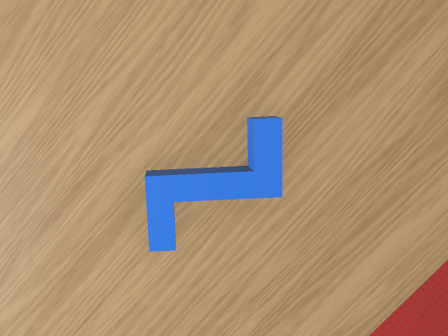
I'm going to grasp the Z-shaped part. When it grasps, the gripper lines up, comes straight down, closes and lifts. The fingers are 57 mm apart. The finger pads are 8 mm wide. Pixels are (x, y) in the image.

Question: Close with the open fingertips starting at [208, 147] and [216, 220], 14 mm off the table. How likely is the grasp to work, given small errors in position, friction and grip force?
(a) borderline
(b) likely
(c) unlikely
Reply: b
